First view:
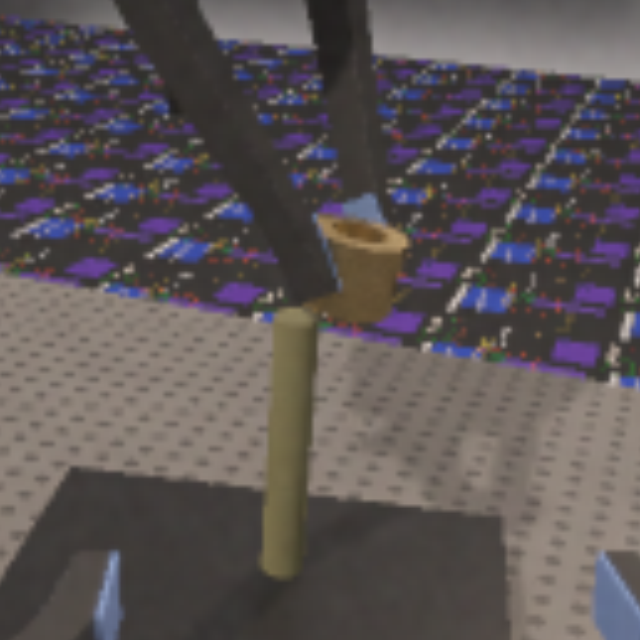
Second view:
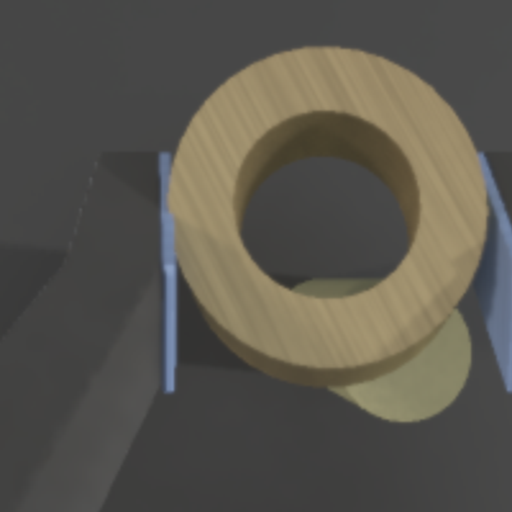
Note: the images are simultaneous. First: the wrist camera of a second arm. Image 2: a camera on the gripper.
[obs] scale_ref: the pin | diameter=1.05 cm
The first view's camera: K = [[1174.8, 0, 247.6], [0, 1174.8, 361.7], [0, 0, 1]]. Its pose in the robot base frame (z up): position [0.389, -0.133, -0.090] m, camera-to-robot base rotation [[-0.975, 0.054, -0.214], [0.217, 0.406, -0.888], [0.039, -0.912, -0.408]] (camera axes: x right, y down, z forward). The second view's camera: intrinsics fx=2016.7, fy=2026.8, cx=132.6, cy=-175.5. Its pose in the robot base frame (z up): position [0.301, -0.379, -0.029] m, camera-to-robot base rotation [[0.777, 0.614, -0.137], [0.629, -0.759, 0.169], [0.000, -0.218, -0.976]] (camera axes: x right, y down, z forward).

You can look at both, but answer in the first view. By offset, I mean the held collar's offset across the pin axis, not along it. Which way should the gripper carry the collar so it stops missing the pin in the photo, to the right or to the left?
It should carry it to the left.
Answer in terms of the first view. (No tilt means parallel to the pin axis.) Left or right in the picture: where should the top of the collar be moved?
Left
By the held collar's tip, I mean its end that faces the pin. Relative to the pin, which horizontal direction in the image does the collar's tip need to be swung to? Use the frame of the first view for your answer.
Right
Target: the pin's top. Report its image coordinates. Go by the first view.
[297, 316]
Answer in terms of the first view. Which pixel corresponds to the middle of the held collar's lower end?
[343, 304]
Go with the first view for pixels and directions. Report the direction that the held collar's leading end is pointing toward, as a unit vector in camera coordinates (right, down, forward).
[-0.18, 0.89, 0.41]
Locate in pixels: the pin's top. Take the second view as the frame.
[402, 350]
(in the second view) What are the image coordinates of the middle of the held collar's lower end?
[324, 240]
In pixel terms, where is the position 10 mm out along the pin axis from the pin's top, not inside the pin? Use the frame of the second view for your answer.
[420, 355]
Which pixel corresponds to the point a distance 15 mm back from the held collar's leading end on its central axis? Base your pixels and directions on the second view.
[326, 208]
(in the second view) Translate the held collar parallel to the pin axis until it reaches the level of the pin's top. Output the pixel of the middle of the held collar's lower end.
[319, 241]
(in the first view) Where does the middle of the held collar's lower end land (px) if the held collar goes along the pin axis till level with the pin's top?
[342, 318]
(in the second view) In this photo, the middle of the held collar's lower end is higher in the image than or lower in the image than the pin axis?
higher
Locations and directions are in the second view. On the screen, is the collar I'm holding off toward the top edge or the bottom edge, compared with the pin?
top
